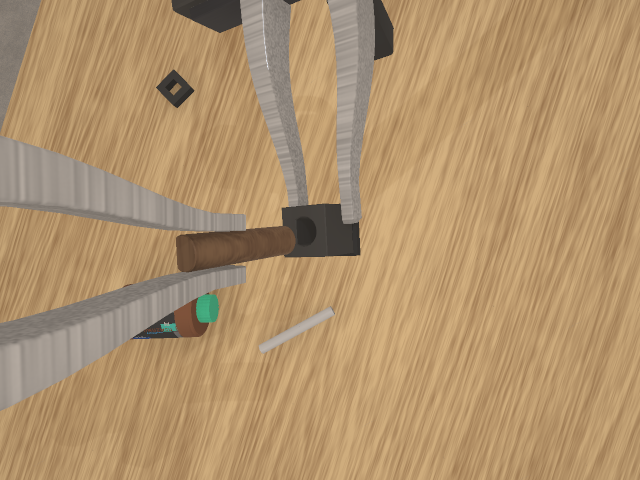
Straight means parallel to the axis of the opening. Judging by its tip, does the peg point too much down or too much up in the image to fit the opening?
up
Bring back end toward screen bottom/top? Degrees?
Toward screen top, 2.5°
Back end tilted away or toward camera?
away
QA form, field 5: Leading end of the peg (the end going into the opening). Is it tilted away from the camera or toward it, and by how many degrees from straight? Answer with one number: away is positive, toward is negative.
-3.6°
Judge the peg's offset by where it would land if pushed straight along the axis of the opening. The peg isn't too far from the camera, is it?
Yes, it is.
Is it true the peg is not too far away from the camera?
No
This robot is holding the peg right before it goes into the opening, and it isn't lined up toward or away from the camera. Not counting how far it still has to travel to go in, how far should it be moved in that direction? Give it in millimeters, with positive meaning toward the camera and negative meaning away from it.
+4.2 mm
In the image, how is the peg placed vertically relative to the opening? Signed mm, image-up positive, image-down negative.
-3.2 mm
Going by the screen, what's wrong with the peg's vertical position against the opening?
It's low
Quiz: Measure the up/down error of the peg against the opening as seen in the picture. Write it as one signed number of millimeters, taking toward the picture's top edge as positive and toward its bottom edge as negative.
-3.2 mm
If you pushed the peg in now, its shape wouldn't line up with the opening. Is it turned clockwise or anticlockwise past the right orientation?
It's turned clockwise past it.
